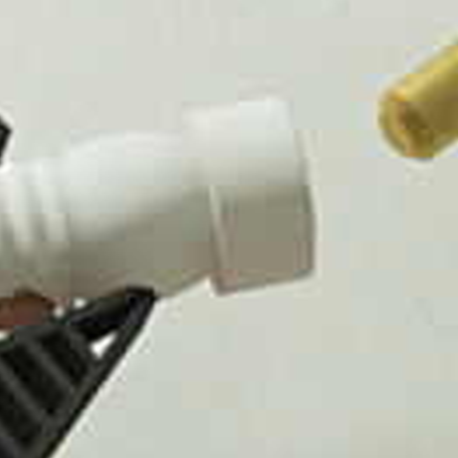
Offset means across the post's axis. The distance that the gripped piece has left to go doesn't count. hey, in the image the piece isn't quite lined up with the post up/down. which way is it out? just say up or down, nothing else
up
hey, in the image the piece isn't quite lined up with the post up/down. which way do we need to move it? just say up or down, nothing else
down
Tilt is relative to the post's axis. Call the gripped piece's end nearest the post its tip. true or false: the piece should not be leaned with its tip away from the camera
false
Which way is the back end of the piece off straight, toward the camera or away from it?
Away from the camera, by 9°.
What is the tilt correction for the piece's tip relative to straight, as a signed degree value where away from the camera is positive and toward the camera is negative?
+9°
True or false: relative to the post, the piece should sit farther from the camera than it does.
True
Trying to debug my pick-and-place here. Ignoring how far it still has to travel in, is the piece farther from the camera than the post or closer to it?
Closer
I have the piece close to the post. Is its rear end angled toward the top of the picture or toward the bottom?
Top
